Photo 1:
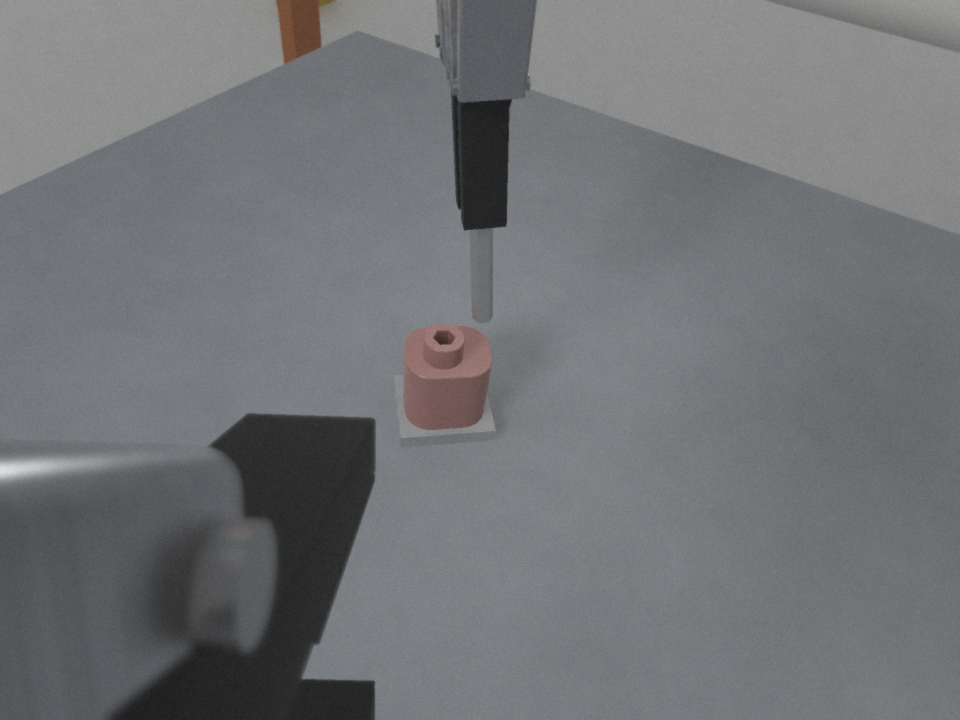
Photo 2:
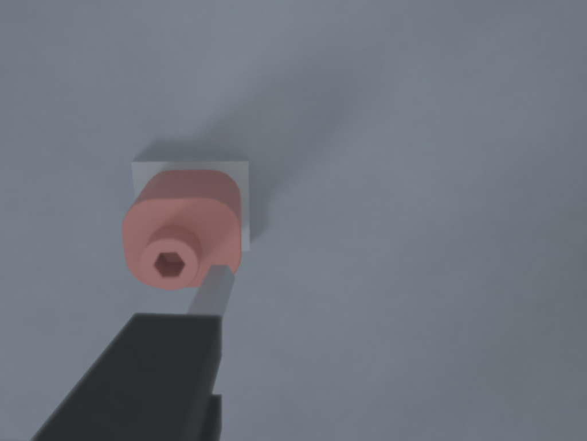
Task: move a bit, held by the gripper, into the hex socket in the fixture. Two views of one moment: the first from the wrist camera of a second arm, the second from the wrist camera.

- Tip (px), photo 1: (482, 318)
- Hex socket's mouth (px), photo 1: (444, 337)
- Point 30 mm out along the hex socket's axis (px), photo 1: (449, 284)
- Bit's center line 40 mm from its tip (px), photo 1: (481, 235)
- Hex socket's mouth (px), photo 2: (169, 265)
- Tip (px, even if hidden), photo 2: (219, 276)
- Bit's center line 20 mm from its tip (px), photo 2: (208, 305)
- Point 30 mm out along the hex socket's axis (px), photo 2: (151, 319)
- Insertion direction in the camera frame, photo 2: [-0.11, -0.36, 0.93]
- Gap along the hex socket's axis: 9.8 mm
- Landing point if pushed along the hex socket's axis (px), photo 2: (221, 262)
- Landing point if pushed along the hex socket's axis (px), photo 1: (480, 334)

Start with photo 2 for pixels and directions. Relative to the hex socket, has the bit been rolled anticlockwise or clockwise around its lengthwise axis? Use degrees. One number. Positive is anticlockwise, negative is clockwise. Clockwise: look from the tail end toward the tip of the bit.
-1

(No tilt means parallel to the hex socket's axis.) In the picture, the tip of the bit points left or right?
right

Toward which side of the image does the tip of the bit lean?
Right

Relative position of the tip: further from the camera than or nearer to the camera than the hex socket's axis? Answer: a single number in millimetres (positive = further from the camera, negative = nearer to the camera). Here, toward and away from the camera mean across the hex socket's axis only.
-4.4

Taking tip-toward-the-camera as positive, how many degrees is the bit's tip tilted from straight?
-5 degrees
